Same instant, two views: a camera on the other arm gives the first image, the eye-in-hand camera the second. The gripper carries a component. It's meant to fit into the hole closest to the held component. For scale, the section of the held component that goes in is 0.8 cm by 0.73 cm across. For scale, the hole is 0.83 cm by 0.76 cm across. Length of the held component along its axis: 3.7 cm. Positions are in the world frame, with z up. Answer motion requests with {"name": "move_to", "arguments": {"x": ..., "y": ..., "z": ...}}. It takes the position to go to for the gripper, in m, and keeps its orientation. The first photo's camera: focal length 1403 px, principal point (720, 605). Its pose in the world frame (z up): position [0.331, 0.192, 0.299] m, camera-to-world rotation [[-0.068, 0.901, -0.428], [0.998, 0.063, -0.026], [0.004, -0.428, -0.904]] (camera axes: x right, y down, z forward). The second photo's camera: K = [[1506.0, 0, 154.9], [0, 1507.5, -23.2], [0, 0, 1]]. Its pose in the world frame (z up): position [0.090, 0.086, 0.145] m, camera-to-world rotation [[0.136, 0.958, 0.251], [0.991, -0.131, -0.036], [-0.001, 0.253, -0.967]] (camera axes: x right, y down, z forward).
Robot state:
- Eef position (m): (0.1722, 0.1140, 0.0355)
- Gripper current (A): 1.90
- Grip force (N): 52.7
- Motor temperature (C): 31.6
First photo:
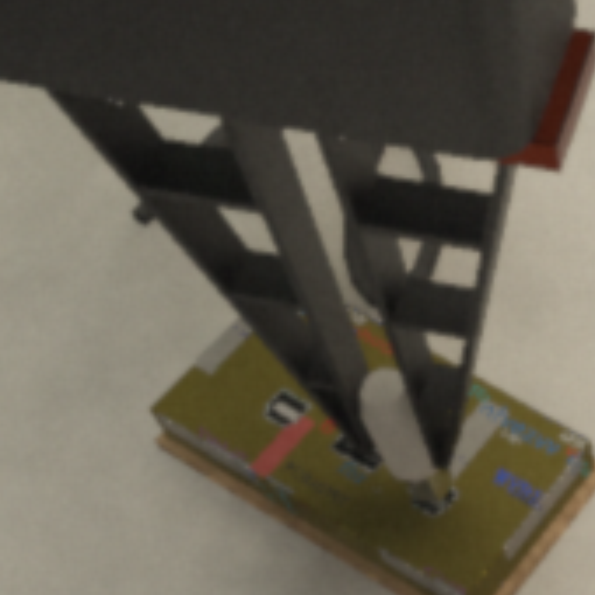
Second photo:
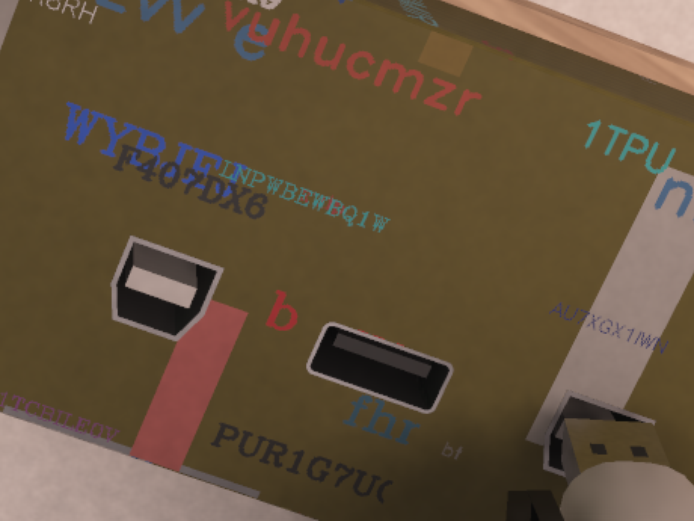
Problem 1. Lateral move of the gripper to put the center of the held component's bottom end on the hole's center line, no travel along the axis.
{"name": "move_to", "arguments": {"x": 0.1728, "y": 0.1137, "z": 0.0355}}
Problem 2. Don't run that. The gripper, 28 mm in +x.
{"name": "move_to", "arguments": {"x": 0.2002, "y": 0.1140, "z": 0.0355}}
